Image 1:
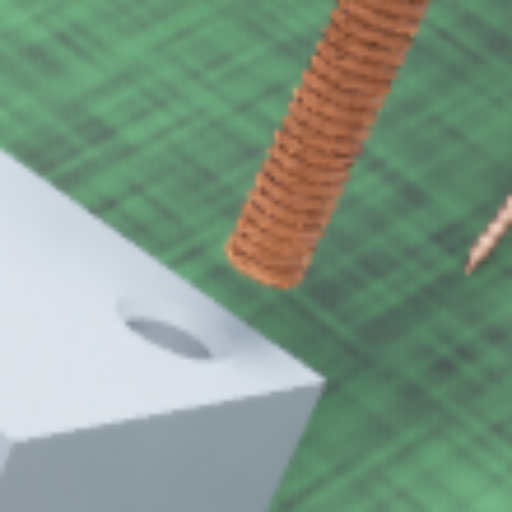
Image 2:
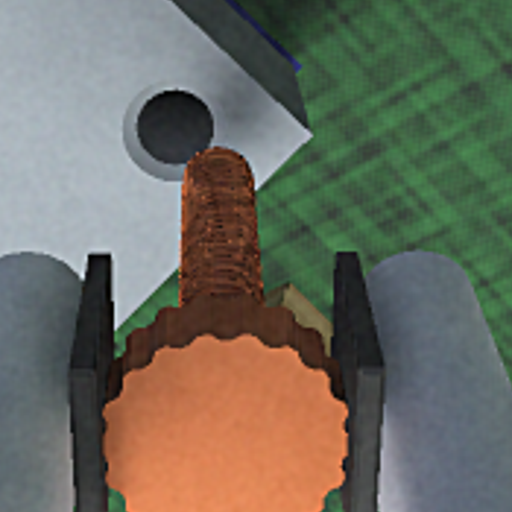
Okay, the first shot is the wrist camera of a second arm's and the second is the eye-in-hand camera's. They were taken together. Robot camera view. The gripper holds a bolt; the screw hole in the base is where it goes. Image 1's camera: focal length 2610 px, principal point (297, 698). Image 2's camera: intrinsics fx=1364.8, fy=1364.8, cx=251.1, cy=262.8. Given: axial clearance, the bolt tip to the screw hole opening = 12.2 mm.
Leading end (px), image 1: (261, 266)
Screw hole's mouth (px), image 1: (174, 328)
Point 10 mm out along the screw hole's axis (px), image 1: (205, 255)
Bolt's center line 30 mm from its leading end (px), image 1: (365, 41)
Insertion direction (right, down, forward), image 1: [-0.39, 0.80, 0.46]
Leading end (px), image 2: (217, 178)
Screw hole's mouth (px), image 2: (175, 131)
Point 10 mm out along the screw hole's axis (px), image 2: (174, 151)
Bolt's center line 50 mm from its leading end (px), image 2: (223, 359)
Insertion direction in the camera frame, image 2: [-0.04, -0.37, 0.93]
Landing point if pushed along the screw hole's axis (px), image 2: (216, 152)
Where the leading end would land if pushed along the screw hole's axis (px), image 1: (223, 355)

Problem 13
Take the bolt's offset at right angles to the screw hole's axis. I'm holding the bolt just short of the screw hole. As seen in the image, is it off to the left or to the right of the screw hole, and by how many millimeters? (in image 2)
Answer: To the right, 6 mm

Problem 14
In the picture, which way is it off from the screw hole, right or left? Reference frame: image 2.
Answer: right

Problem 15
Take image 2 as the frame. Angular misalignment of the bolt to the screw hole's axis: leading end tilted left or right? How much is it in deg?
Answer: Right, 0.1°

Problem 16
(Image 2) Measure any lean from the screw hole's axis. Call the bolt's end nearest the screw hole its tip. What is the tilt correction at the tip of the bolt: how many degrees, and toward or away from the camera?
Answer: 4.3° away from the camera

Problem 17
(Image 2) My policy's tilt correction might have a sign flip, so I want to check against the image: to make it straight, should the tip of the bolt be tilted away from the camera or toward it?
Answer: The tip should be tilted away from the camera.

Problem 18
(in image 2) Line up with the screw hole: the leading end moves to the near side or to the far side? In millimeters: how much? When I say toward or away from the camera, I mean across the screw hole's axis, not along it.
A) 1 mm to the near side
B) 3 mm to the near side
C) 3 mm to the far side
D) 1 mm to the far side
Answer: B

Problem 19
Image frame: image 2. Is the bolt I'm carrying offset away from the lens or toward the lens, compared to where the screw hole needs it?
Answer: It's offset away from the lens.

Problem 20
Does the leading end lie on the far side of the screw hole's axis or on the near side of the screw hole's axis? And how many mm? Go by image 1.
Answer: Near side, 2 mm

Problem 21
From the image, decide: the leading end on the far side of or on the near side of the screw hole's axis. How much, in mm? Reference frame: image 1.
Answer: Near side, 2 mm
